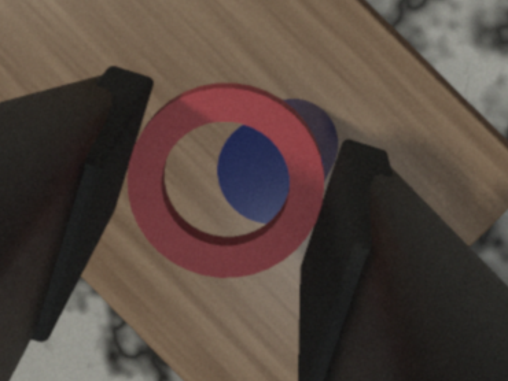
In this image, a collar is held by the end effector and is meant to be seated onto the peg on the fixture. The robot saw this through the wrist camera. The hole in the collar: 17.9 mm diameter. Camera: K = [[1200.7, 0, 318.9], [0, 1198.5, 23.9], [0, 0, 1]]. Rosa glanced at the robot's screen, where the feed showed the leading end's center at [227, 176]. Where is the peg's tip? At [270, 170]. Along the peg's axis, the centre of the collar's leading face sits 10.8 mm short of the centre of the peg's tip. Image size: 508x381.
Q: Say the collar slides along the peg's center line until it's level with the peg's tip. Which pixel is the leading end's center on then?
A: [238, 165]

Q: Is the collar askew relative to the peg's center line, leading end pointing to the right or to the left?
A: Left

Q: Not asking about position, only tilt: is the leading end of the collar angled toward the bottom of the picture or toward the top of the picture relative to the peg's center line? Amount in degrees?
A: 8° up

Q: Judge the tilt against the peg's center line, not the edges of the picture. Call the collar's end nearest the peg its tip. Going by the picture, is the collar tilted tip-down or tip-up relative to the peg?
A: tip-up

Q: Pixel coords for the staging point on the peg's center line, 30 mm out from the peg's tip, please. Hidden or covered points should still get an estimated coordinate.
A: [241, 204]

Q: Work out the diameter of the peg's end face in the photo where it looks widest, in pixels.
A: 107

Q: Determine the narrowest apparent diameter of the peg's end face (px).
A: 105

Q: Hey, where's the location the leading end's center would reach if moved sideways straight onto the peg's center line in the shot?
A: [261, 181]

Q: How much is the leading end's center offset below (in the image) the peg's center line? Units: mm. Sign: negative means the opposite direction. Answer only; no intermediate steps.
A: -1

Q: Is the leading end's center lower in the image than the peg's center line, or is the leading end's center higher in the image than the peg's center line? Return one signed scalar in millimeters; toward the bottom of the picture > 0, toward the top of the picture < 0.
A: -1

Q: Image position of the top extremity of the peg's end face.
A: [270, 117]

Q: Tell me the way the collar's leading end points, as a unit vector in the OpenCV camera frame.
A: [-0.01, -0.16, 0.99]
